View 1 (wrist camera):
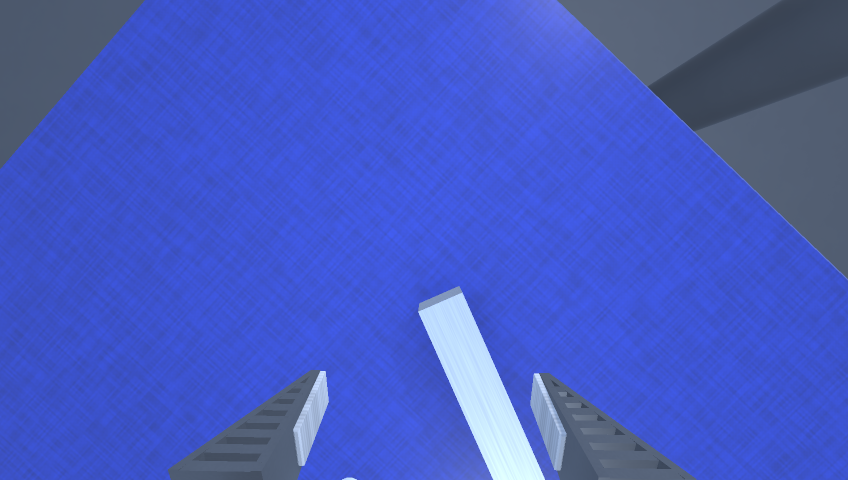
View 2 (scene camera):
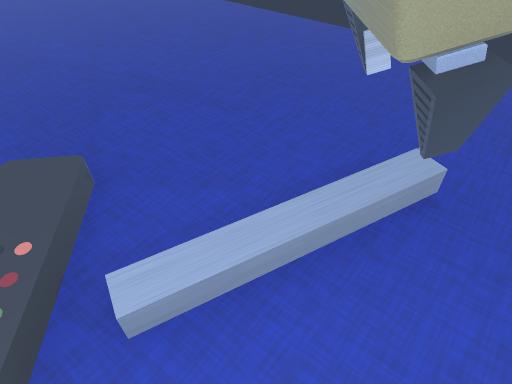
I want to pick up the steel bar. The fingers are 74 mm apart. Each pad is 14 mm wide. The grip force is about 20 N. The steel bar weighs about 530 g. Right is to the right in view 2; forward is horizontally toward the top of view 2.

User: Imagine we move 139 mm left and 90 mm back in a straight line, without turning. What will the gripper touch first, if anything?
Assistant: Nothing
